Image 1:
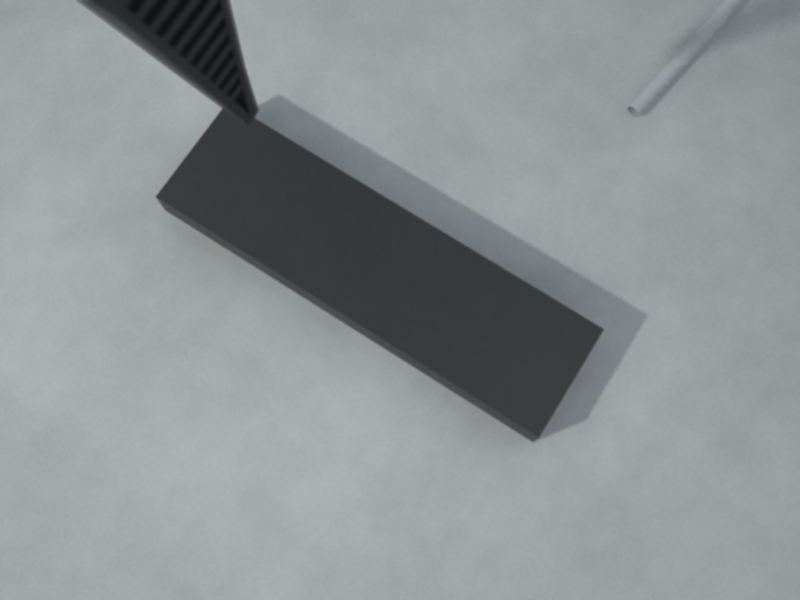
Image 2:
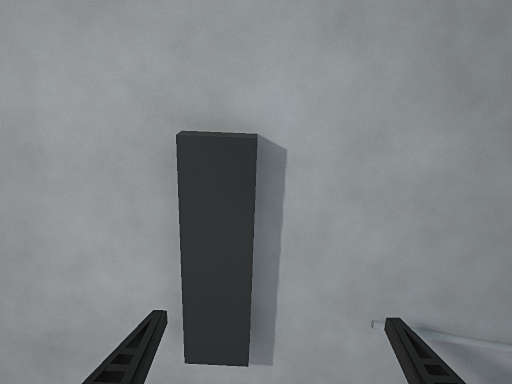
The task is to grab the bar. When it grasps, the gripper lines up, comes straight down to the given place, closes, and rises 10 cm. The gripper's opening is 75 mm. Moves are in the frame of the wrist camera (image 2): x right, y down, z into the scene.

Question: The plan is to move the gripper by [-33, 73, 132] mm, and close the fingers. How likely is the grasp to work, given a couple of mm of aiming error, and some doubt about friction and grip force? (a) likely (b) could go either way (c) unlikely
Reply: b

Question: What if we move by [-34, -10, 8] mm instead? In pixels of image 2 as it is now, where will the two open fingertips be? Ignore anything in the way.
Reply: [81, 281] and [284, 287]

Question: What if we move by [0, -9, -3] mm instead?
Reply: [165, 292] and [387, 299]
